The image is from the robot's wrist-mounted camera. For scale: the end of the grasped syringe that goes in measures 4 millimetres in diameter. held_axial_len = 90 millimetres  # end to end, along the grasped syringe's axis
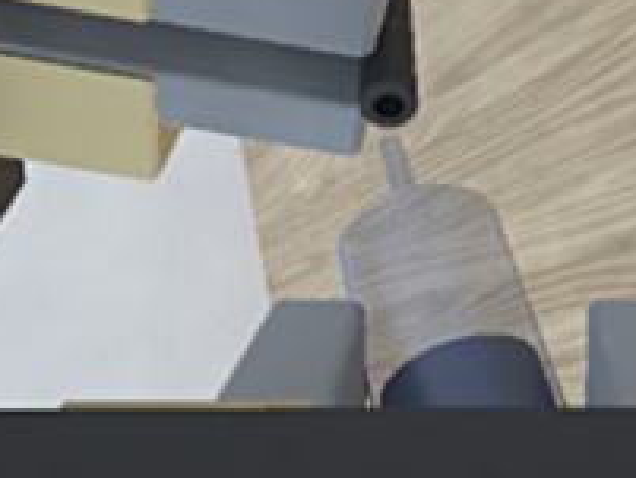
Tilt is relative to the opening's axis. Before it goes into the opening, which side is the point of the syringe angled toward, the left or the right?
It's angled toward the left.

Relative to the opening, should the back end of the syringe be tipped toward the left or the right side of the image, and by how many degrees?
Toward the left side, 11 degrees

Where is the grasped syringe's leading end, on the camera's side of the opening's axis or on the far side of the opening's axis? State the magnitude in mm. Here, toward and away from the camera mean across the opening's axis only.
Camera's side, 3 mm

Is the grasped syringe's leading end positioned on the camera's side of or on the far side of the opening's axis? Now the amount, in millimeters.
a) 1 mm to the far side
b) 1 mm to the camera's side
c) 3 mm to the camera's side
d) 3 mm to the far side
c

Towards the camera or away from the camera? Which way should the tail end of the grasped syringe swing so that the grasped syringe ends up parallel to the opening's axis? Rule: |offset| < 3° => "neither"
Towards

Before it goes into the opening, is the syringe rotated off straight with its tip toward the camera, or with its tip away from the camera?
It's rotated with its tip toward the camera.
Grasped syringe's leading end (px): (390, 143)
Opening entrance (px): (388, 106)
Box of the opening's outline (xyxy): [372, 93, 405, 119]
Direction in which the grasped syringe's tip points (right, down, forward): [-0.27, -0.69, 0.67]

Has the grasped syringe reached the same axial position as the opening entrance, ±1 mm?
No
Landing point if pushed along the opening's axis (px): (388, 91)
